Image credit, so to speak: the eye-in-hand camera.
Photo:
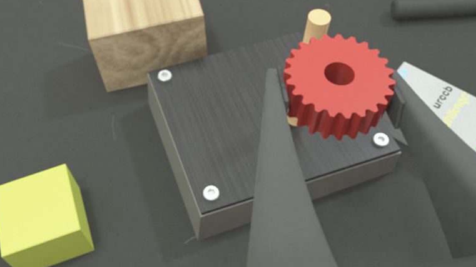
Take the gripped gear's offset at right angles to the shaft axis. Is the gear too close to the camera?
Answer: Yes.

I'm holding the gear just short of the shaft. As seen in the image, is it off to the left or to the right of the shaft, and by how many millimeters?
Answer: To the right, 8.9 mm

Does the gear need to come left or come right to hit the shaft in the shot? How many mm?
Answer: Left, 8.9 mm

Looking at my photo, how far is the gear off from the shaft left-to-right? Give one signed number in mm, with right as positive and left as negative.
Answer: +8.9 mm
